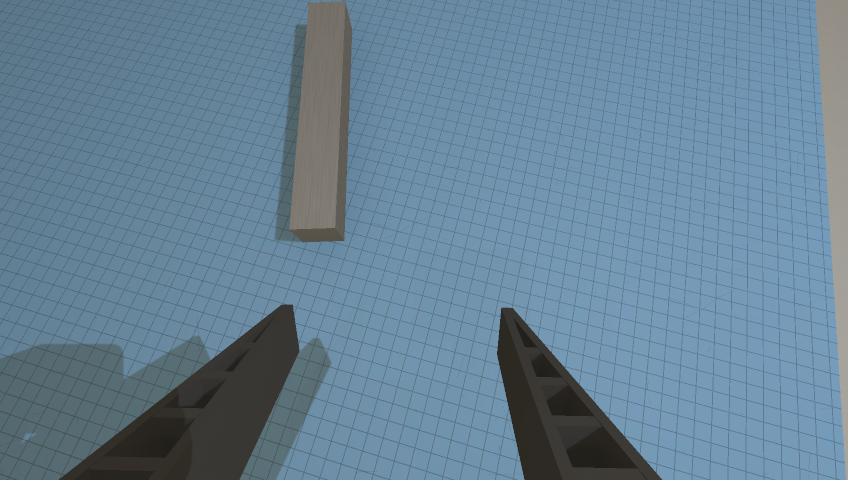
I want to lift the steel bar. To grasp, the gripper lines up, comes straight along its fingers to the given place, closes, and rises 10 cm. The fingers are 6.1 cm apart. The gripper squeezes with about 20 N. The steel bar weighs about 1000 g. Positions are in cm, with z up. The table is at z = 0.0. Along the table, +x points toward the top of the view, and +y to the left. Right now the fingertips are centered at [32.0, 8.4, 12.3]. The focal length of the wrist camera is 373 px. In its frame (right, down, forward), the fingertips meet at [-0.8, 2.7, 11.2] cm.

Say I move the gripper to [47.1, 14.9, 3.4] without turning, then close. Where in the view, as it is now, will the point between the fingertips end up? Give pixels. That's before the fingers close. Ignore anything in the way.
[315, 105]

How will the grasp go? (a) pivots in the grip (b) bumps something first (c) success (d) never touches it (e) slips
d

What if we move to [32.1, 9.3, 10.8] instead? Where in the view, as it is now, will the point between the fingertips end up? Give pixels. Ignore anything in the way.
[374, 330]

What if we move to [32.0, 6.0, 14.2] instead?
[487, 323]

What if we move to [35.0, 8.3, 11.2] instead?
[403, 244]

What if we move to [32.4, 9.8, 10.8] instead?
[361, 319]

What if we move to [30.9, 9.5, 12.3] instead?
[360, 368]

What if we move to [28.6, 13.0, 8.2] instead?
[284, 428]

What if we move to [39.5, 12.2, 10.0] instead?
[317, 153]

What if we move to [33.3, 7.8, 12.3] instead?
[416, 287]
